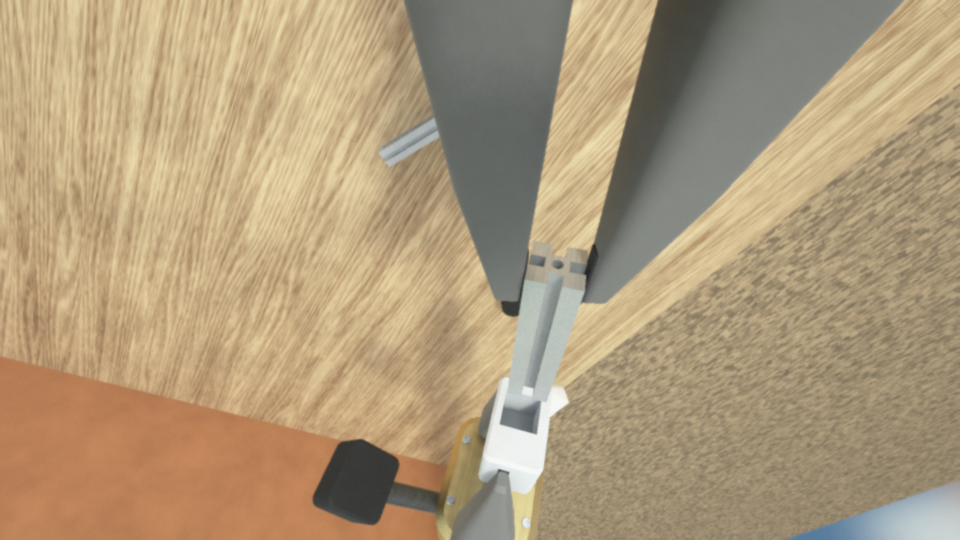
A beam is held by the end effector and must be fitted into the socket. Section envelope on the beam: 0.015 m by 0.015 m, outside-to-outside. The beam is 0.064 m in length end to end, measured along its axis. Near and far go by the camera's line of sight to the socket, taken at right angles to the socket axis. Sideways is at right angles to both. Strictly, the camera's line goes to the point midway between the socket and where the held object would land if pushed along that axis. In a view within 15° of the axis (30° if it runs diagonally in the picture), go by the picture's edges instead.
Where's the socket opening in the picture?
[521, 411]

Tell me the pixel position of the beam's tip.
[529, 379]

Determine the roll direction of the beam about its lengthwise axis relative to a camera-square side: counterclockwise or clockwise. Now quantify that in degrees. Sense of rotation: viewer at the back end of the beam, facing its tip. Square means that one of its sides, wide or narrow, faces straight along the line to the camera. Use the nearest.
Counterclockwise, 3°

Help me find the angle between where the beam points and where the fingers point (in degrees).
0°

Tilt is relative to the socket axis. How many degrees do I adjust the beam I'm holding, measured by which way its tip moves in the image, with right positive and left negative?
-3°

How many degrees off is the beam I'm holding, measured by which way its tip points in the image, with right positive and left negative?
3°

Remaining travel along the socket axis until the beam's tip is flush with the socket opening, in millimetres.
19.8 mm

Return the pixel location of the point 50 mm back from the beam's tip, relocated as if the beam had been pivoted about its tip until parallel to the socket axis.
[557, 300]

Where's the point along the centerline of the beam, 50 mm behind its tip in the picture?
[549, 298]

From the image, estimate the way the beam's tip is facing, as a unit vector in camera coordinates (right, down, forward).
[-0.02, 0.68, 0.73]

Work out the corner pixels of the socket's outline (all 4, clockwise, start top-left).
[506, 389], [542, 398], [537, 435], [499, 424]

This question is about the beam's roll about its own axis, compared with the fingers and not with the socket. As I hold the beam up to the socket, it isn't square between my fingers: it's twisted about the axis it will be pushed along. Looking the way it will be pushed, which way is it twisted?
Clockwise

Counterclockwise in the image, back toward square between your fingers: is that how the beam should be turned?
Yes

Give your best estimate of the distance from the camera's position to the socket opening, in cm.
17.0 cm

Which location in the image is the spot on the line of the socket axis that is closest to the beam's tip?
[528, 390]

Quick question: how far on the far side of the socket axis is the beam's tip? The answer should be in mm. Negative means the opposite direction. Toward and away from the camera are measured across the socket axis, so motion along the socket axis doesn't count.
4.4

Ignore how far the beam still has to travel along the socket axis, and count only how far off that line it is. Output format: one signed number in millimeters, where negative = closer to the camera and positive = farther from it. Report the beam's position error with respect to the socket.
4.4

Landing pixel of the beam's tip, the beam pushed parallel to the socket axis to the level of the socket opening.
[522, 401]
